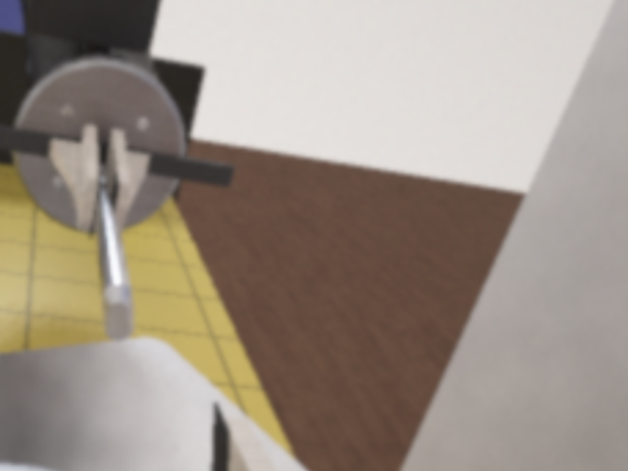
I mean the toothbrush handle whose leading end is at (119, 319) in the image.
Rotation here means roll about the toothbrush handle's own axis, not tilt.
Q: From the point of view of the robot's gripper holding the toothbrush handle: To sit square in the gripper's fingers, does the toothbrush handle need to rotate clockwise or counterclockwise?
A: counterclockwise
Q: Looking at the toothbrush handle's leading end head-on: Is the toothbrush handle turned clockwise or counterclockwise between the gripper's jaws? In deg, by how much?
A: counterclockwise, 14 degrees
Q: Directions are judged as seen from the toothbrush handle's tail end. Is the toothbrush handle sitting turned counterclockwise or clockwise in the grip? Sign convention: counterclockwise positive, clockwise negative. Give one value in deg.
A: -14
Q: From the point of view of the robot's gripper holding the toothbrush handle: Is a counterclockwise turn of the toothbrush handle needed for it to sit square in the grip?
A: yes
